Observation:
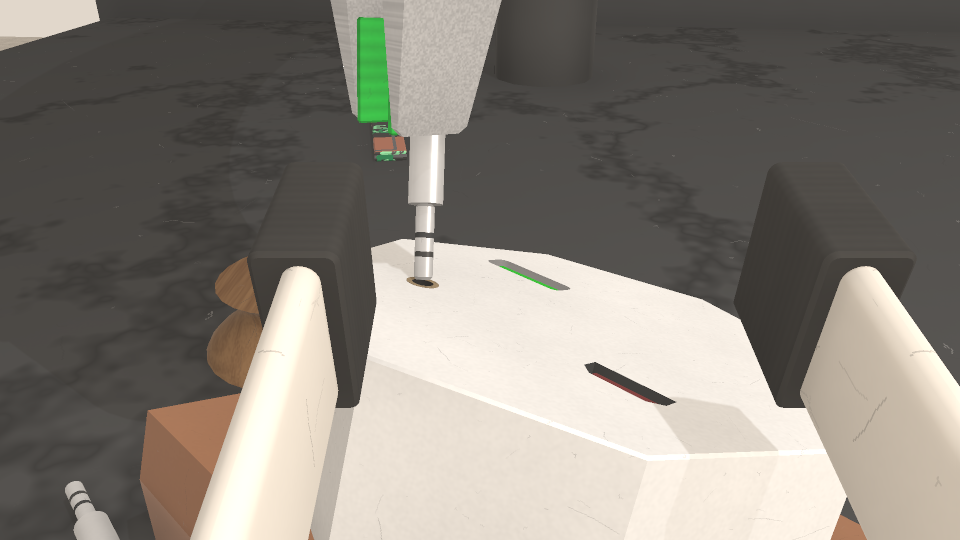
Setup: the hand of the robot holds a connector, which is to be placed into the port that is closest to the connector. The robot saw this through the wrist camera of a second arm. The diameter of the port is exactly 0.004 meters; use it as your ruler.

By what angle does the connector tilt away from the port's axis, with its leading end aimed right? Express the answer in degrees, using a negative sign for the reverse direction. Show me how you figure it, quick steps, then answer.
Leading end at (423, 279)
20 mm back along its center line: (426, 172)
If it were straight, that would be at (444, 174)
The difference has a component of 18.6 px left
At about 5.52 px/mm, that's 18.6 / 5.52 = 3.4 mm
Its back end leans asin(3.4 / 20) = 10° that way, so its leading end points right
=> 10

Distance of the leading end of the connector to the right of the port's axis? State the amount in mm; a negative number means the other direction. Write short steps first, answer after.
Leading end at (423, 279), port at (422, 282)
Gap along the axis ≈ 0.5 mm
Pushed straight in, it lands at (422, 282)
Its miss has a component of 0.2 px left
Scale that way ≈ 5.42 px/mm
Offset = 0.2 / 5.42 = 0.0 mm
=> 0.0

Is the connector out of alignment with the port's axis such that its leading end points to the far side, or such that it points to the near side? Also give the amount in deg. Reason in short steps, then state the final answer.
If it were straight, the connector would be seen about 74° from end-on
It's seen about 90° from end-on
Its back end leans 90 - 74 = 16° to the far side, so its leading end points to the near side
=> 16 degrees to the near side

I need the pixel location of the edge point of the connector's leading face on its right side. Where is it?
(429, 280)

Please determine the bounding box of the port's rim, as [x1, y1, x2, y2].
[412, 279, 433, 286]

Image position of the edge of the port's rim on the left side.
(412, 280)

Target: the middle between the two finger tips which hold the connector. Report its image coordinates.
(407, 126)

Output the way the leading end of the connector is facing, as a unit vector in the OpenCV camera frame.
[-0.03, 1.00, -0.02]
